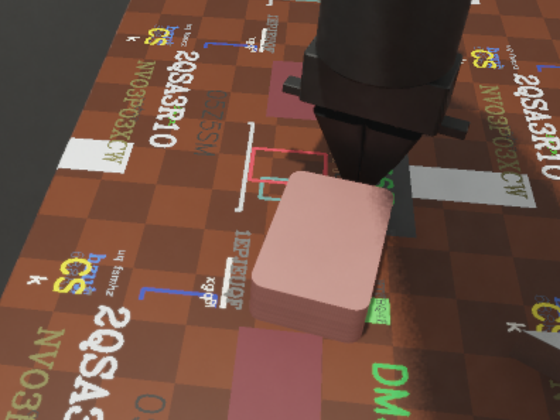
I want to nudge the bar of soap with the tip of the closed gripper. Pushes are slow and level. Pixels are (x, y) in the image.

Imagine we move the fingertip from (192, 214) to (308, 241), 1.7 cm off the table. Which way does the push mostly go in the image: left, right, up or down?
right

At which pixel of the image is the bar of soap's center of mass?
(323, 251)

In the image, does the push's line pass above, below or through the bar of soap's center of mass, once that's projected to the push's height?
Through it

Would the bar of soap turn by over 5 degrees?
No.
